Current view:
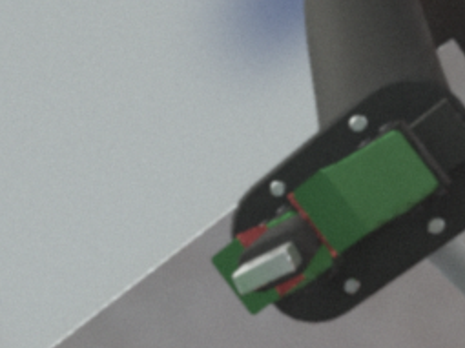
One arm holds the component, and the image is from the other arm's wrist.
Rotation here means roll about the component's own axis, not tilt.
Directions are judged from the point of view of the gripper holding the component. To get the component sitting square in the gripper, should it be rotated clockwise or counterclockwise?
Clockwise

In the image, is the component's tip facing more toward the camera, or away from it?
Toward

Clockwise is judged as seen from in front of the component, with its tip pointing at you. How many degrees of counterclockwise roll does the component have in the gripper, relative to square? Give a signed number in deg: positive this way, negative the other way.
-11

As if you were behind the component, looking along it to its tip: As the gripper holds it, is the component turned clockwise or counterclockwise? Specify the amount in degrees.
Counterclockwise, 11°
